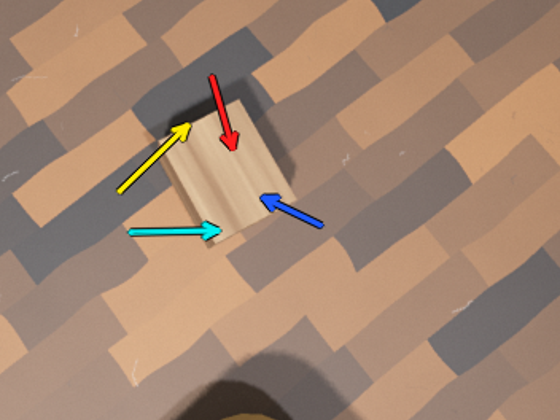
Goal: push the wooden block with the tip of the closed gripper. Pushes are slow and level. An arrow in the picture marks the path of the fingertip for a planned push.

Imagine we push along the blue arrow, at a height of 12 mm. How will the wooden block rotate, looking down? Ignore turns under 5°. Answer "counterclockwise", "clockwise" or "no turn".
no turn
